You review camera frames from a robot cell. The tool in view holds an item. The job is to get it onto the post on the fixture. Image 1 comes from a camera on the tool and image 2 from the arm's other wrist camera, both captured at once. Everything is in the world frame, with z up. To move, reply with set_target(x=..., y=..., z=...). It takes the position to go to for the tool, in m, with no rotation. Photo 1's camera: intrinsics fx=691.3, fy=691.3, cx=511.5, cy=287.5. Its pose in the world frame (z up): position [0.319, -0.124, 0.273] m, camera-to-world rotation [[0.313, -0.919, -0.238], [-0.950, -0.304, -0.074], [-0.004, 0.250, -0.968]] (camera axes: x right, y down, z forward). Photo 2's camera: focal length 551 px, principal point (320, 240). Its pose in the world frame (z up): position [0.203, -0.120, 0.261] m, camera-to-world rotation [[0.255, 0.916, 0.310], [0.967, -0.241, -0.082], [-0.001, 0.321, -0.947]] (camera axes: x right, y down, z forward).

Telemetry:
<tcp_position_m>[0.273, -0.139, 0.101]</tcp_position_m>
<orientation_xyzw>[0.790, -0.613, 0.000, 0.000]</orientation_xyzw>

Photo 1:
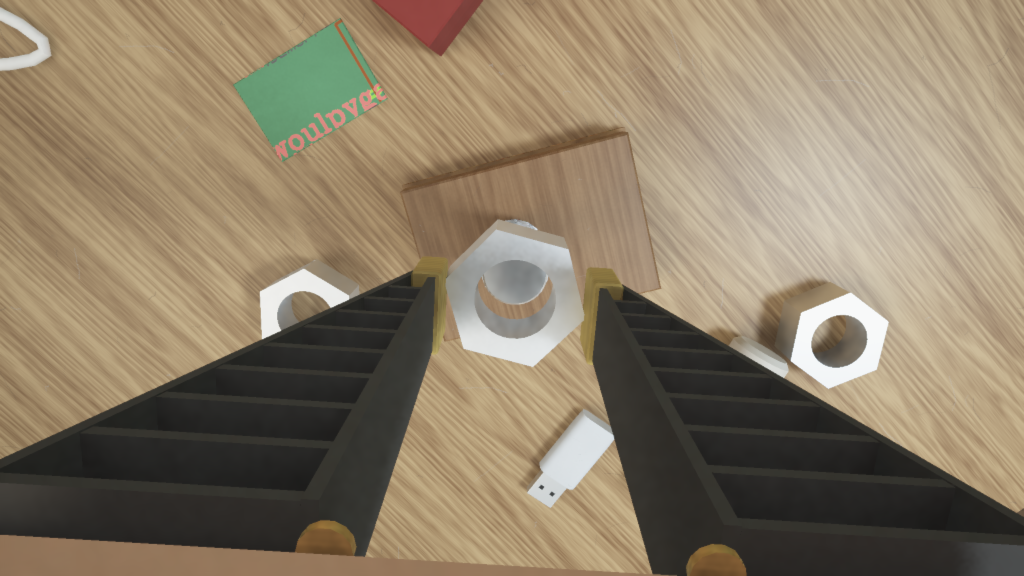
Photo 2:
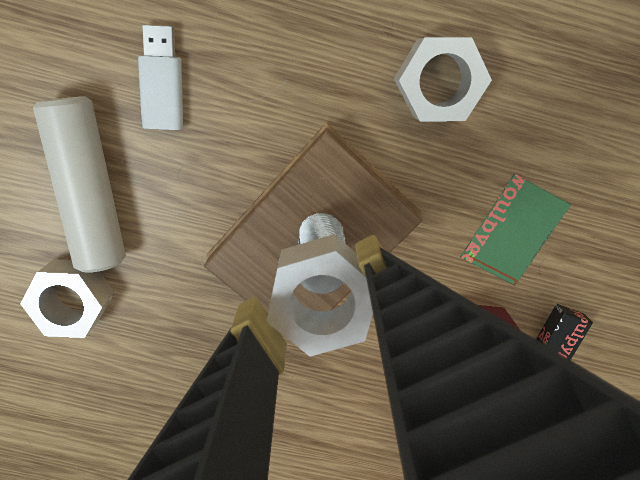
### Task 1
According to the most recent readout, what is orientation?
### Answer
[0.790, -0.613, 0.000, 0.000]
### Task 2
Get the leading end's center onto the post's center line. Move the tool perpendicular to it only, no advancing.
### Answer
set_target(x=0.273, y=-0.139, z=0.101)
